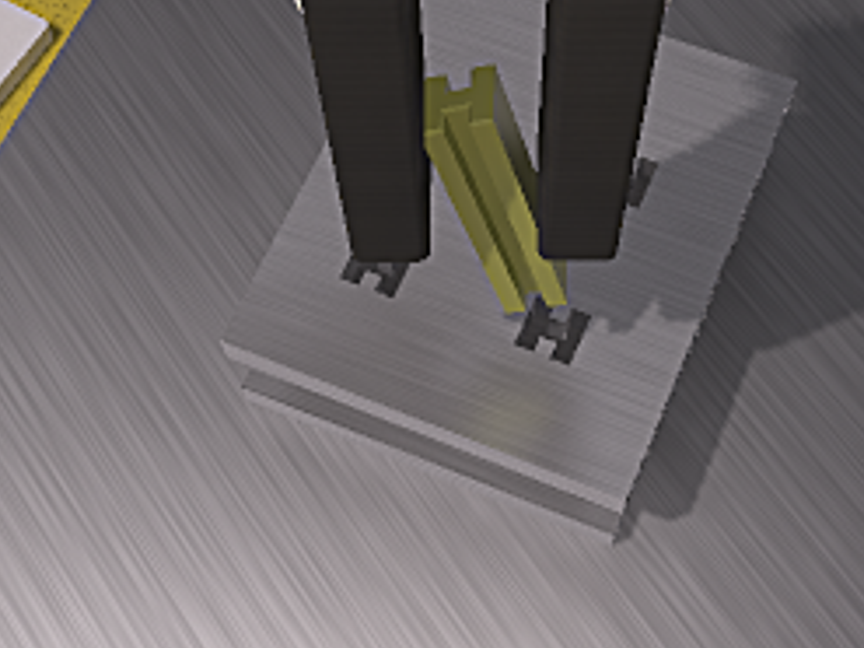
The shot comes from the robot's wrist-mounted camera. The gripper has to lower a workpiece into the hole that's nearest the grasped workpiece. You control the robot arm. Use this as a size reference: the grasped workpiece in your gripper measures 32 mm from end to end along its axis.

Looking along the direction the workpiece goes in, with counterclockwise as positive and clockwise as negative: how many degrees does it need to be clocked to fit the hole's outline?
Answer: -23°

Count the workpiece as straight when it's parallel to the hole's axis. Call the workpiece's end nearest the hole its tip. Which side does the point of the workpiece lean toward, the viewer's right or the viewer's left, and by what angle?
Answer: The viewer's right, 17°

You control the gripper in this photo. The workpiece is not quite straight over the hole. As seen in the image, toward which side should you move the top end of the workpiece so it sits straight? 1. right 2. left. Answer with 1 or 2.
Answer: 1

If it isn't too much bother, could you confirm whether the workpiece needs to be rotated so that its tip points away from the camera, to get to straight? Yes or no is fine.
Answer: Yes

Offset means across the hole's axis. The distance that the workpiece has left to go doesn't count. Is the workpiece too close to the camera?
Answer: Yes.

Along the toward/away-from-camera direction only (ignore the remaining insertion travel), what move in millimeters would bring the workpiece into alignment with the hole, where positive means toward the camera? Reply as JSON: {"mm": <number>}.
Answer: {"mm": -1.3}

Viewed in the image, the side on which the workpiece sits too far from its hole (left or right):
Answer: Left
